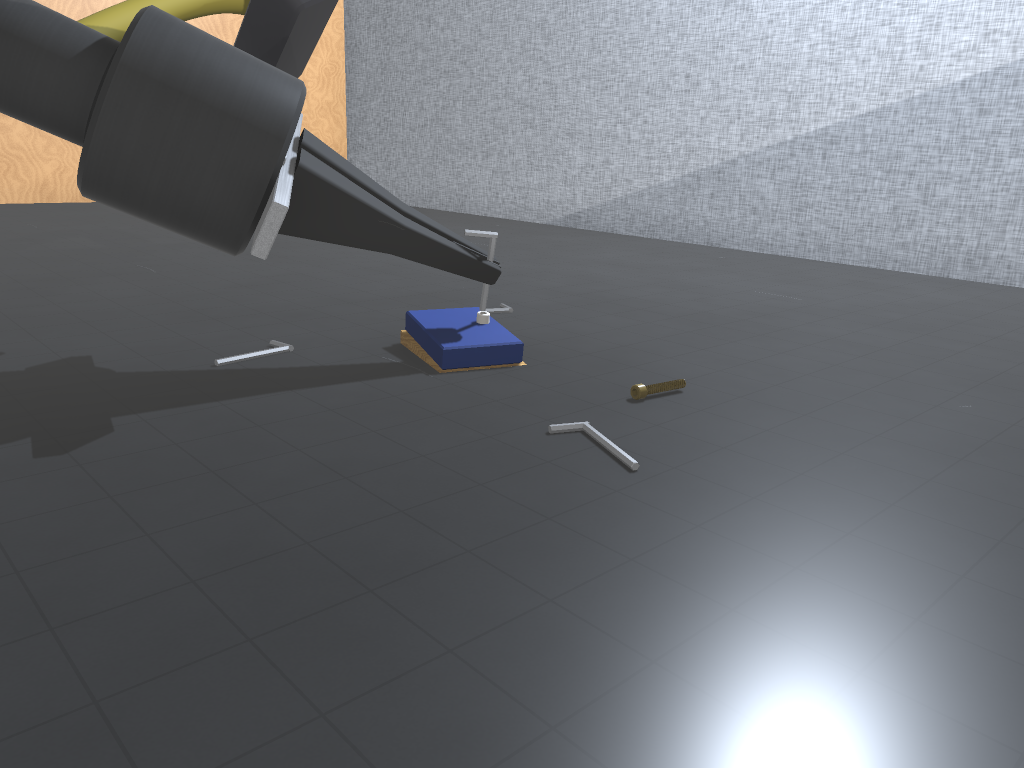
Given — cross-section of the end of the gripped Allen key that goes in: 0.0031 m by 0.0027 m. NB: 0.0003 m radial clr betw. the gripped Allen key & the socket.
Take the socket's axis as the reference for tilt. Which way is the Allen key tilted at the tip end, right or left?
Left

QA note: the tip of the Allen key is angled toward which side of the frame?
Left

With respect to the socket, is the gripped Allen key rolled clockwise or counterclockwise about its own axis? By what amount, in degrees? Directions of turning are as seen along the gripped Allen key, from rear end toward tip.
Unclear from this view: somewhere between 28° clockwise and 44° counterclockwise. I'd look again from closer, or from another side.

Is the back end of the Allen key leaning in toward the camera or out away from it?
toward

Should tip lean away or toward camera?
toward

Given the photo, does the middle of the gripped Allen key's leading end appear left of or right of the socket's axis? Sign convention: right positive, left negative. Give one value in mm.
-1

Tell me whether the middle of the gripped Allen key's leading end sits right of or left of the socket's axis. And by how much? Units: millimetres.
Left, 1 mm
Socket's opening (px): (483, 312)
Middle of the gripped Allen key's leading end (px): (482, 310)
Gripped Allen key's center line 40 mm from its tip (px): (494, 232)
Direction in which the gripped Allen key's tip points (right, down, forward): [-0.16, 0.84, 0.51]
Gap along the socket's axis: 1 mm
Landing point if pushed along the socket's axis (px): (482, 313)
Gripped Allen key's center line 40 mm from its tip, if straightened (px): (488, 228)
